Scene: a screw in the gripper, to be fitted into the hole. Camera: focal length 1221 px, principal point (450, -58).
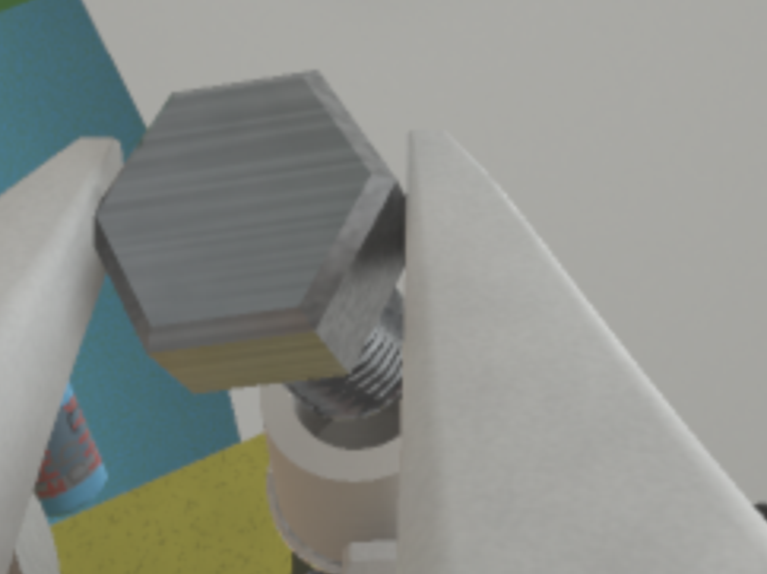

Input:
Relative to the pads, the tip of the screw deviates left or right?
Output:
Right
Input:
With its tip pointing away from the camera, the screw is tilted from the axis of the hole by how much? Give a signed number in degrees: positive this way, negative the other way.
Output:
12
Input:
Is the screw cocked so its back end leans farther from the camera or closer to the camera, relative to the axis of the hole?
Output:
Closer
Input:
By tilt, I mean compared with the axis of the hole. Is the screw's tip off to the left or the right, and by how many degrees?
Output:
The right, 13°
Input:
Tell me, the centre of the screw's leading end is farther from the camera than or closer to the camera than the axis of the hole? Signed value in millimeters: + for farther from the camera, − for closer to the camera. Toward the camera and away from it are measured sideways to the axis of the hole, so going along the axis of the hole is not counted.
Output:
-5.2
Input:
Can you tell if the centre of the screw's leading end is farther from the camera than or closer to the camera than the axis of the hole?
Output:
Closer
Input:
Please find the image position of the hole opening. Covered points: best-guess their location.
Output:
(359, 384)
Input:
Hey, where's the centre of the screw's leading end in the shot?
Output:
(352, 351)
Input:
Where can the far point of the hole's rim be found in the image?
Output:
(354, 325)
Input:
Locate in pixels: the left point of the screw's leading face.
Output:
(291, 364)
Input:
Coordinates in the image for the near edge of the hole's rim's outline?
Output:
(365, 449)
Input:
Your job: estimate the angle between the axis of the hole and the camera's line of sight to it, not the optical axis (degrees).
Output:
32°
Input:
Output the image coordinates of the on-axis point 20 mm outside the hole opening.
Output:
(352, 307)
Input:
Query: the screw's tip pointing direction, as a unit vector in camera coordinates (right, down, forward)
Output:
[0.20, 0.60, 0.78]
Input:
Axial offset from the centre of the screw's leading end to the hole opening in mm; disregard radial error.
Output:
17.1 mm
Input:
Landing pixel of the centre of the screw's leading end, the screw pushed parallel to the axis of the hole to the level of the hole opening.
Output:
(359, 416)
